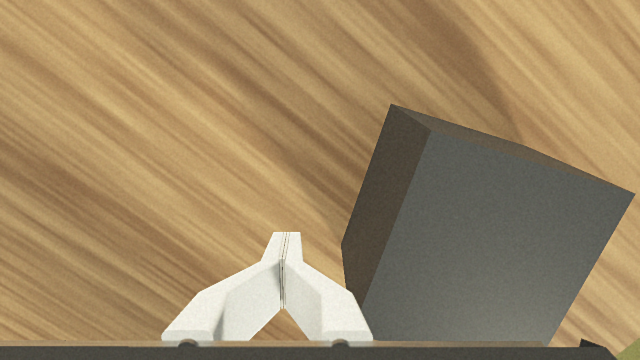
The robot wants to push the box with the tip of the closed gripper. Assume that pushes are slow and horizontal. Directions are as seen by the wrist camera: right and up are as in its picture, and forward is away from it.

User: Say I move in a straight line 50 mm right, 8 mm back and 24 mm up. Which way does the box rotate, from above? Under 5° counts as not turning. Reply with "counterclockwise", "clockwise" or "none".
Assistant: clockwise

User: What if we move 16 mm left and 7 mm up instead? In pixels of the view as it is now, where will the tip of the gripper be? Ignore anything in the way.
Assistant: (247, 236)
